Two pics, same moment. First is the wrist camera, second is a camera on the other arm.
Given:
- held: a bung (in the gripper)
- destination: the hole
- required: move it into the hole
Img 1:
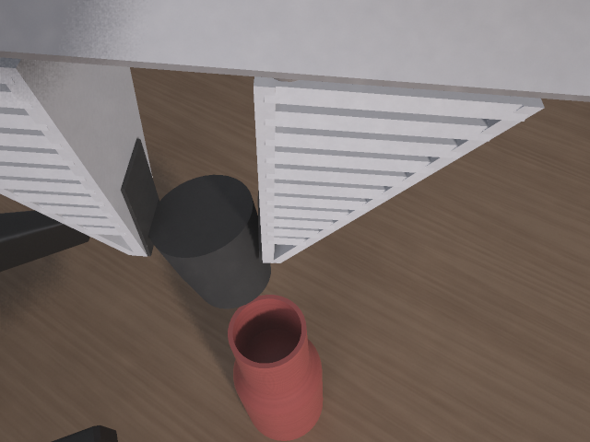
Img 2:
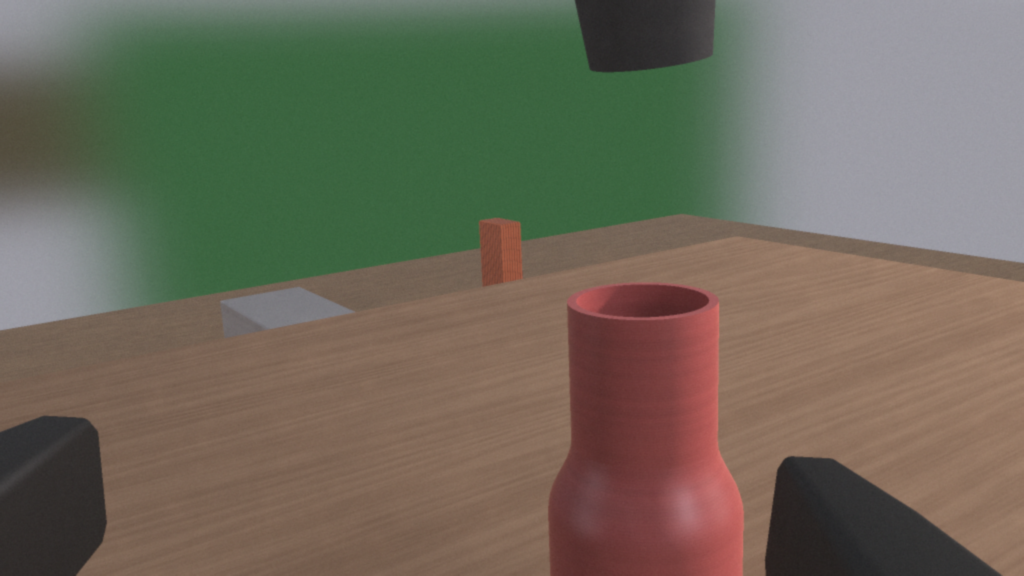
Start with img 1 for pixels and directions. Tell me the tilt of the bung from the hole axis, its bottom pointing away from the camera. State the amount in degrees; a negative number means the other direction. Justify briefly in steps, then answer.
If it were straight, the bung would be seen about 32° from end-on
It's seen about 38° from end-on
Its back end leans 38 - 32 = 6° further from the camera, so its bottom points nearer to the camera
=> -6
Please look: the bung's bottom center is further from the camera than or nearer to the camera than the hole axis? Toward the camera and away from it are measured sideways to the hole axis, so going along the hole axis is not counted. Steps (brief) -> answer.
Img 1: bottom at (234, 275), hole at (267, 329)
Img 2: bottom at (650, 61), hole at (642, 299)
Let g be the gap along the axis, d the offset away from img 1's camera, and s the offset to the right in img 1
s ≈ -4.9 mm
In img 1 it looks 16.2 mm out along the axis: 0.42 g + 0.91 d + 0.03 s = 16.2
In img 2 it looks 39.5 mm out along the axis: 0.97 g - 0.02 d + 0.25 s = 39.5
Solving: g = 42.0 mm, d = -1.4 mm
=> nearer
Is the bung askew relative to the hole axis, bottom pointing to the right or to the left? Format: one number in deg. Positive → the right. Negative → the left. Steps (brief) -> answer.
Bottom at (234, 275)
20 mm back along its center line: (209, 229)
If it were straight, that would be at (220, 232)
The difference has a component of 10.3 px to the left
At about 4.32 px/mm, that's 10.3 / 4.32 = 2.4 mm
Its back end leans asin(2.4 / 20) = 7° that way, so its bottom points to the right
=> 7
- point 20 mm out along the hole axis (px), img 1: (260, 303)
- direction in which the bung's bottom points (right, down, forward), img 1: [0.17, 0.62, 0.77]
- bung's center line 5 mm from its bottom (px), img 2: (647, 30)
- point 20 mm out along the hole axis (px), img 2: (641, 190)
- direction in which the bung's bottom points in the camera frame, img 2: [0.14, 0.93, 0.34]
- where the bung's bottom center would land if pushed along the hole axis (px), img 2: (652, 306)
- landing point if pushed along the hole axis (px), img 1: (254, 337)
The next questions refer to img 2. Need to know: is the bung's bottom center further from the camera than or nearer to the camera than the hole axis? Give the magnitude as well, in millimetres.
nearer, 4.8 mm
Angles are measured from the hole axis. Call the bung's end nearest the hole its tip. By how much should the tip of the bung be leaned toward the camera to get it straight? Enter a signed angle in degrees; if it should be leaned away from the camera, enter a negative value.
7°
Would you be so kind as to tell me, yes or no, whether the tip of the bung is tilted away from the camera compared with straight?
Yes
